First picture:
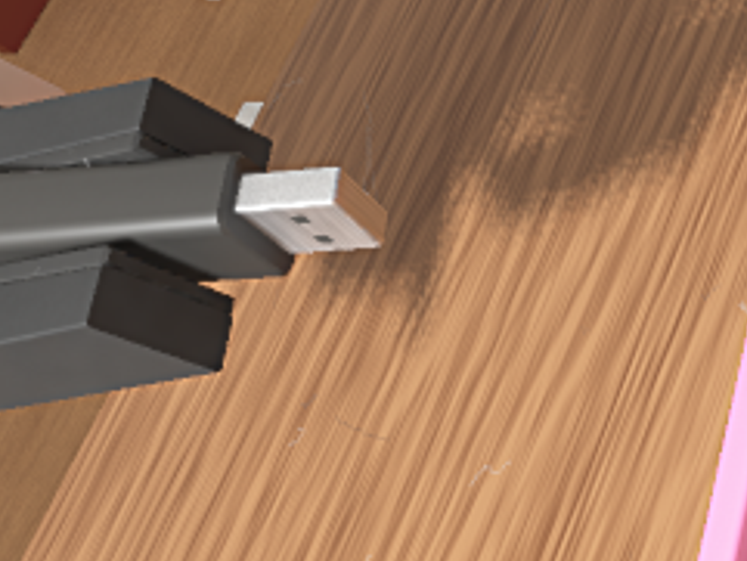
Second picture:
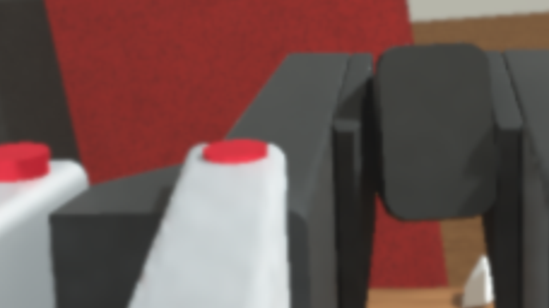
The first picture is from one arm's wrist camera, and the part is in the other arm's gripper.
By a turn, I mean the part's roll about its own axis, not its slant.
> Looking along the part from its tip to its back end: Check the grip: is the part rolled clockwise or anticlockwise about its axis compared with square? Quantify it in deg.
Clockwise, 2 degrees
